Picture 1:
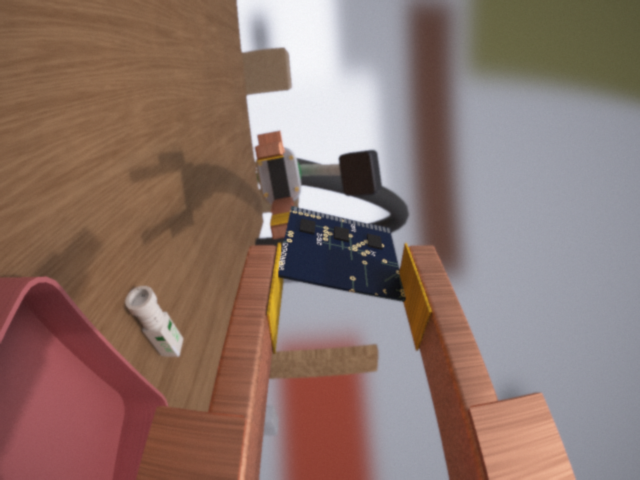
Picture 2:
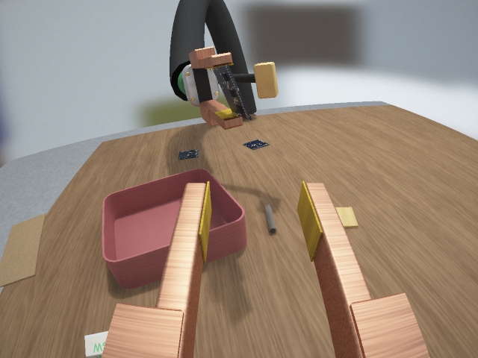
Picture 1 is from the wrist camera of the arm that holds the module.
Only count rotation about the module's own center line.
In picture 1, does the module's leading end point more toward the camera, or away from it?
away

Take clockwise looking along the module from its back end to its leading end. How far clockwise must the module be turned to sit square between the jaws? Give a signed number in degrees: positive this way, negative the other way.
-14

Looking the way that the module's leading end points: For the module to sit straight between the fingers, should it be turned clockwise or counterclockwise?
counterclockwise
